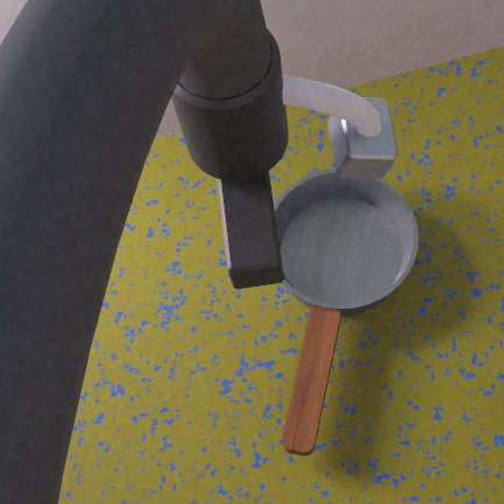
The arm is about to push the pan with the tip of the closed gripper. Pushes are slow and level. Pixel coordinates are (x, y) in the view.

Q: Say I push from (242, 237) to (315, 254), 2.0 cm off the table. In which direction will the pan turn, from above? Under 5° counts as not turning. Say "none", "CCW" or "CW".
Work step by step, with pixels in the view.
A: In the view, it goes mostly right.
The center of mass is at (338, 260). Projected to the push's height, it's at (338, 255).
The push's line passes through the center of mass.
Pushing right, through the center of mass, slides it with almost no turn.
Answer: none
